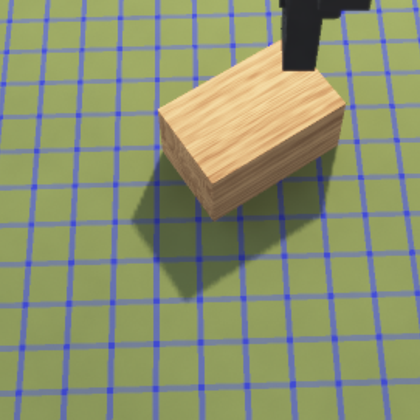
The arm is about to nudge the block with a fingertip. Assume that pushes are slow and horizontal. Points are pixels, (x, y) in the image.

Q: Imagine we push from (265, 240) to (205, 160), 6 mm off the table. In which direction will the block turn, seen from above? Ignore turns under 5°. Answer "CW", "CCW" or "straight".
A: CW
